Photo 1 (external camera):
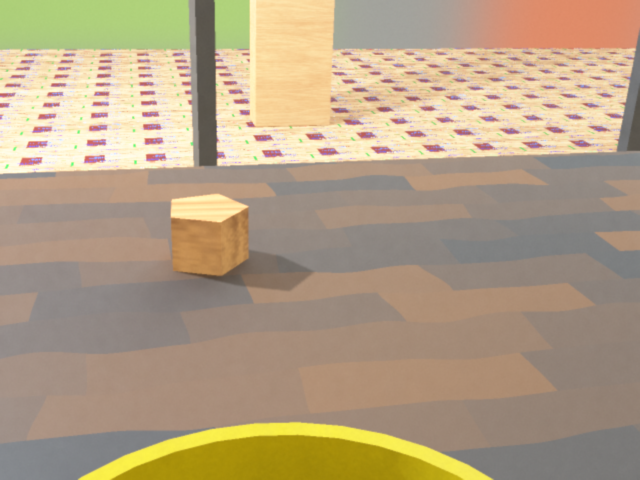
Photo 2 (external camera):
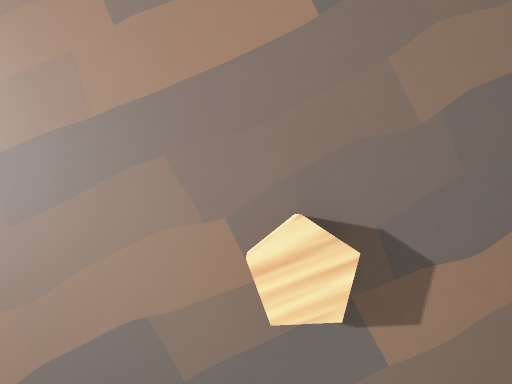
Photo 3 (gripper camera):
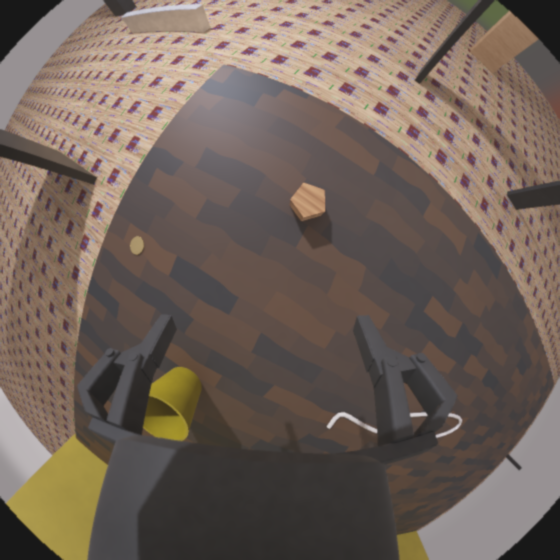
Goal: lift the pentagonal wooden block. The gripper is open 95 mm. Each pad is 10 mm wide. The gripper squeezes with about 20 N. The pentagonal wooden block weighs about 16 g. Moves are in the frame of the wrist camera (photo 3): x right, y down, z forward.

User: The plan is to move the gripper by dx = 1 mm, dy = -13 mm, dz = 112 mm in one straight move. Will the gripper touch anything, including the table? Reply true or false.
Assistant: false
